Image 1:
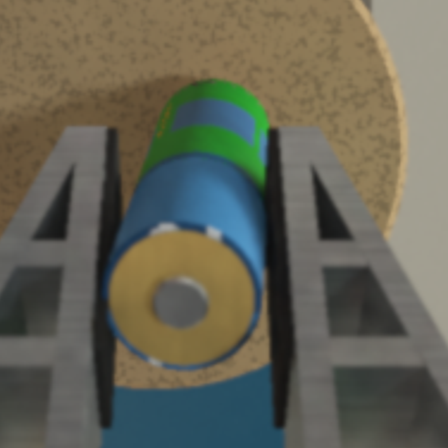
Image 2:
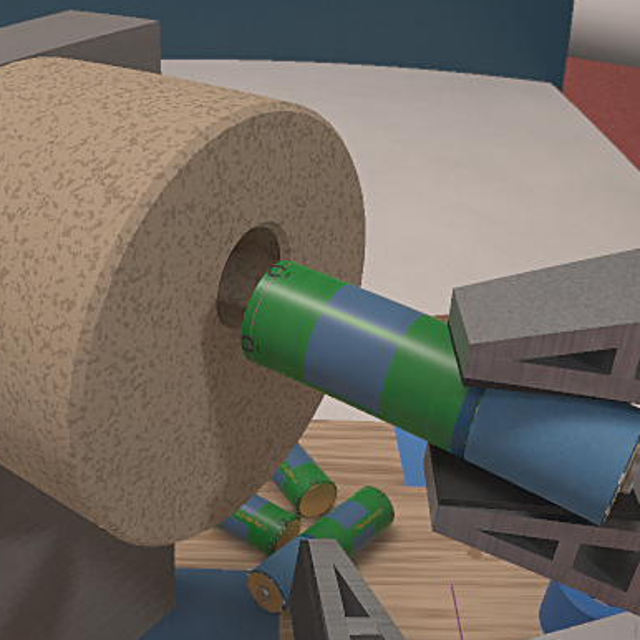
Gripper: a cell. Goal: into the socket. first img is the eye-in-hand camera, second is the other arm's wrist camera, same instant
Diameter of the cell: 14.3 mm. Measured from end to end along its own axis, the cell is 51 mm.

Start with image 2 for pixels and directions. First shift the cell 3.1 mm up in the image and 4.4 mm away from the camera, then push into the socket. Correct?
Not yet. Tilt the cell's rear end 5° toward the camera, pivoting on its tip. Then make that move, and guide it straight in.
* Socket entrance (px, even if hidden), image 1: (217, 161)
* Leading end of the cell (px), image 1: (213, 132)
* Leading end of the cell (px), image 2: (268, 310)
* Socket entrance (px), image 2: (255, 280)
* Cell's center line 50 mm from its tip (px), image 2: (627, 471)
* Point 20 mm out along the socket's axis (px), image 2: (379, 329)
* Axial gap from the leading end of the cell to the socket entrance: 6.2 mm
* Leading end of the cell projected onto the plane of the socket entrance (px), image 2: (231, 295)
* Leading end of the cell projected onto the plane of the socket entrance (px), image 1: (214, 121)
